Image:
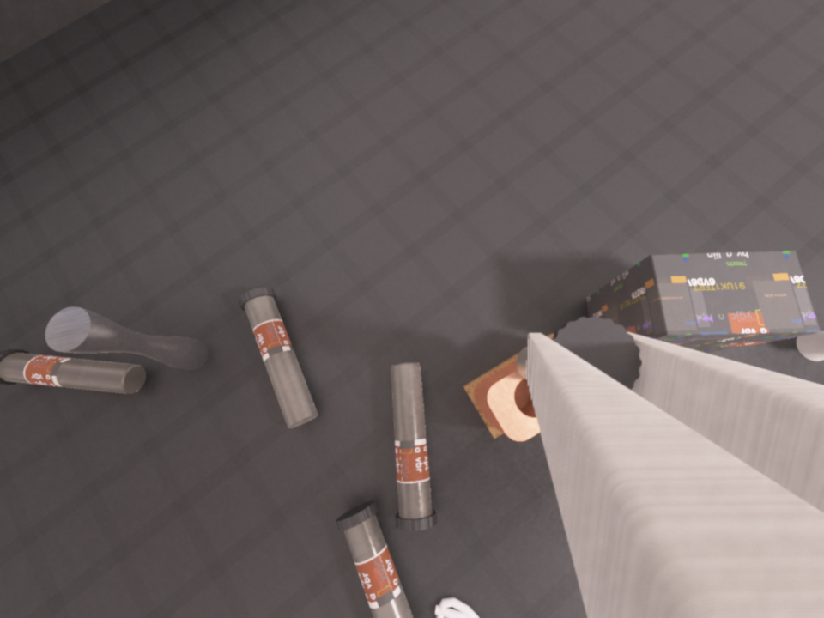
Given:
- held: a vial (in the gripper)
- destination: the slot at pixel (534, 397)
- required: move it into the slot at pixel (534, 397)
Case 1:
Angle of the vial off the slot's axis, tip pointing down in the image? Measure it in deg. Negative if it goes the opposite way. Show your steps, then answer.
Tip at [534, 363]
50 mm back along its center line: [553, 362]
If it were straight, that would be at [569, 361]
The difference has a component of 2.0 px down in the image
At about 2.07 px/mm, that's 2.0 / 2.07 = 1.0 mm
Its back end leans asin(1.0 / 50) = 1° that way, so its tip points up in the image
Answer: -1
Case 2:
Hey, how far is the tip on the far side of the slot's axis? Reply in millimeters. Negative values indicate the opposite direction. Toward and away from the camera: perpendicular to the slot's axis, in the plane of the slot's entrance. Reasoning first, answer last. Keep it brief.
Tip at [534, 363], slot at [534, 397]
Gap along the axis ≈ 6.0 mm
Pushed straight in, it lands at [531, 363]
Its miss has a component of 2.6 px closer to the camera
Scale that way ≈ 1.58 px/mm
Offset = 2.6 / 1.58 = 1.6 mm
Answer: -1.6
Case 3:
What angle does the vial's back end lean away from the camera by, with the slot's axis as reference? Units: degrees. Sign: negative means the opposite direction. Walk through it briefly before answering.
If it were straight, the vial would be seen about 19° from end-on
It's seen about 10° from end-on
Its back end leans 19 - 10 = 9° closer to the camera, so its tip points farther from the camera
Answer: -9
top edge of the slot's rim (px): [534, 376]
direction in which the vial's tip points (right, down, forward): [0.15, 0.16, 0.97]
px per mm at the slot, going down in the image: 1.6
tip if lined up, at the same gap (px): [537, 397]
